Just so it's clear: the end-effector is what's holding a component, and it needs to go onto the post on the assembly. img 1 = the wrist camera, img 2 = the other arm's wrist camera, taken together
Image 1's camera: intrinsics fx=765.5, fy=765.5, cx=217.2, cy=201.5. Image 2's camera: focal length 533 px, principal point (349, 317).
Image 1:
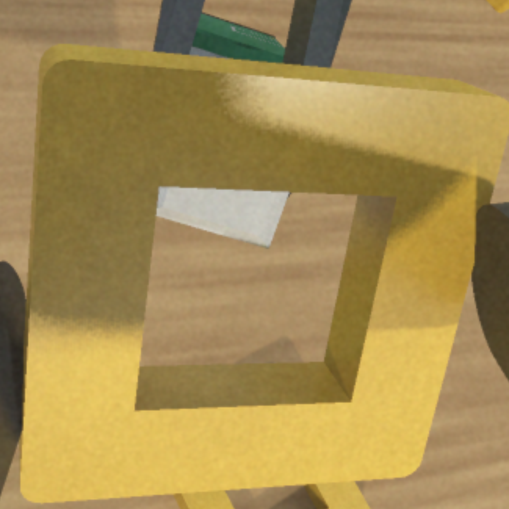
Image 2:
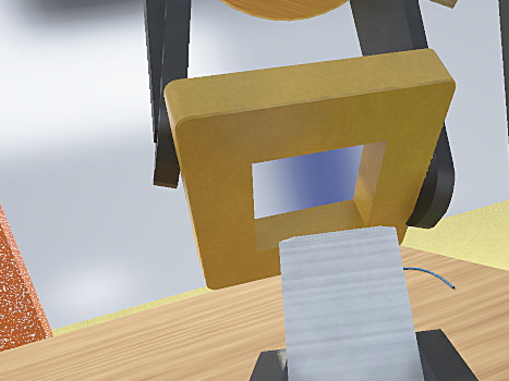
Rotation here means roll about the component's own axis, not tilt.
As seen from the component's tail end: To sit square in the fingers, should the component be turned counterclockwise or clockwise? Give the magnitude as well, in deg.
Counterclockwise, 15°
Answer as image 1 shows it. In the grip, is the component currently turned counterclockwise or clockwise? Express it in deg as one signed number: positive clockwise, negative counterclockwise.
+15
